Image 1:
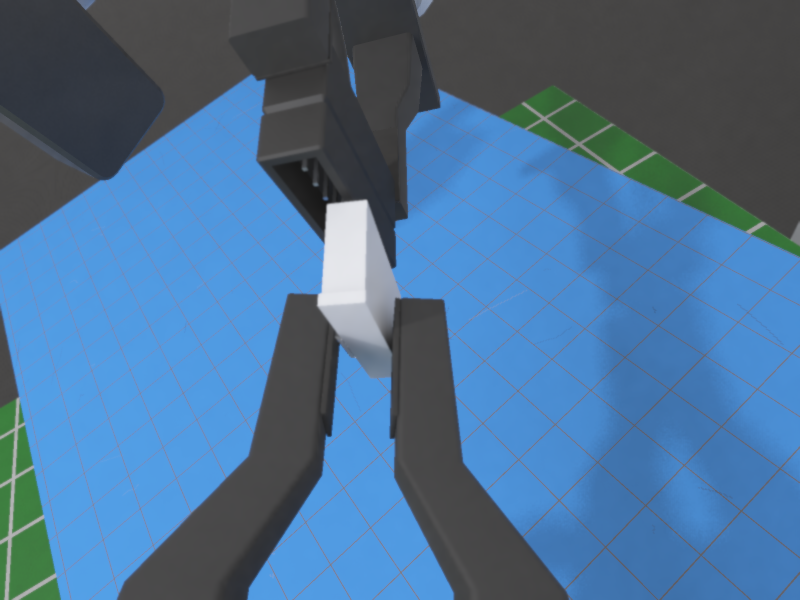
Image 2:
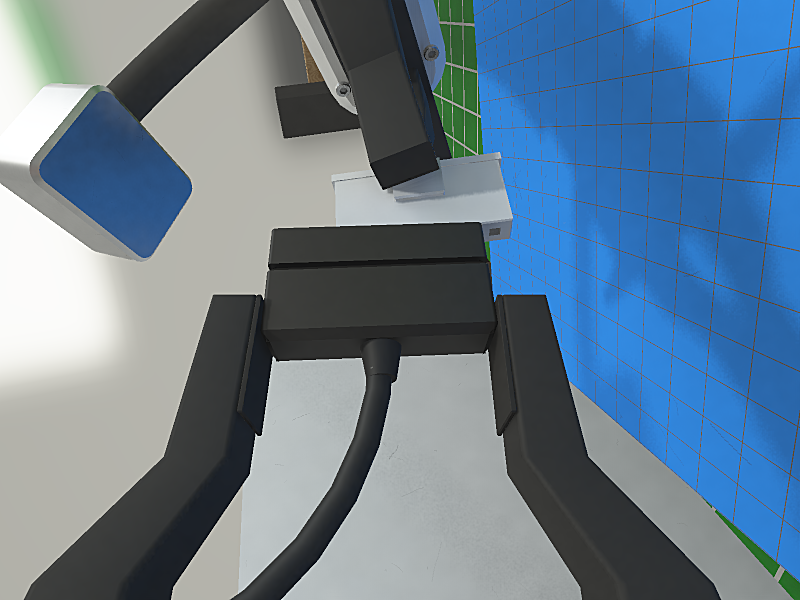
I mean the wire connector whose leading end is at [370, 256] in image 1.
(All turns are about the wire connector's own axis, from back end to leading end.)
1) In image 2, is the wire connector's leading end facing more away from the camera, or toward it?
toward
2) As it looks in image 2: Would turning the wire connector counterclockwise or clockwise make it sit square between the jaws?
counterclockwise
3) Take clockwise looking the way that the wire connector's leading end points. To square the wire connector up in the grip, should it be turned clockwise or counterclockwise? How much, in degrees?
clockwise, 12°
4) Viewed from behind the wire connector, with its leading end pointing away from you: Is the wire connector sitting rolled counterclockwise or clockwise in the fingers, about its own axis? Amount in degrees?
counterclockwise, 12°
